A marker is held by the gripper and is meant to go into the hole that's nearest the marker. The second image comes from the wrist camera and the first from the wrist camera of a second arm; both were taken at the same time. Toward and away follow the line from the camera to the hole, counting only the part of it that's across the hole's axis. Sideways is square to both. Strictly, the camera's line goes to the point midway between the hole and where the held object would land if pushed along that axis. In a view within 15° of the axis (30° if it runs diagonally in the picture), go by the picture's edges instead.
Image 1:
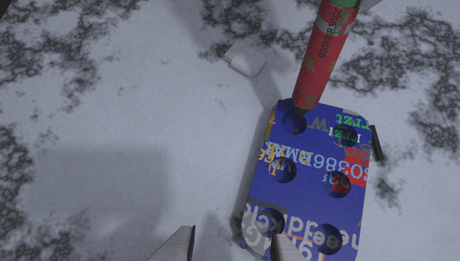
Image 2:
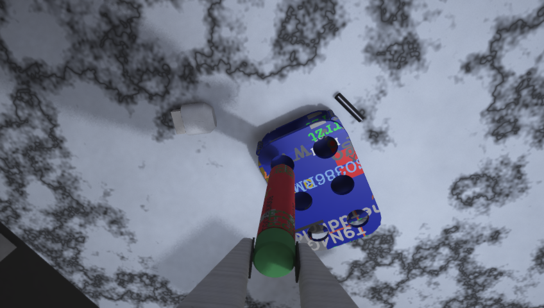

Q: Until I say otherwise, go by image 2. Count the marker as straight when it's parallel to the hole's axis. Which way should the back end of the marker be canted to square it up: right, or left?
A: It should be canted right.
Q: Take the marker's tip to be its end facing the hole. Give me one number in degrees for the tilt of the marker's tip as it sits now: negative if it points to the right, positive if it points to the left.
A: -2°
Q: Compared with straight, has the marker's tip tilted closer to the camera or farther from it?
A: Farther from the camera.
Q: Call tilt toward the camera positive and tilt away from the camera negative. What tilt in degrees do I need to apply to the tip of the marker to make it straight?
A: +6°
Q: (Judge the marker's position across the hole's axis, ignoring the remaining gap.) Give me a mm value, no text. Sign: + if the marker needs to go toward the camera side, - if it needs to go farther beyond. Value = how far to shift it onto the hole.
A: -2.9
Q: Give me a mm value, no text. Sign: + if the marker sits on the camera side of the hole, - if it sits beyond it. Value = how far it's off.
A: 2.9
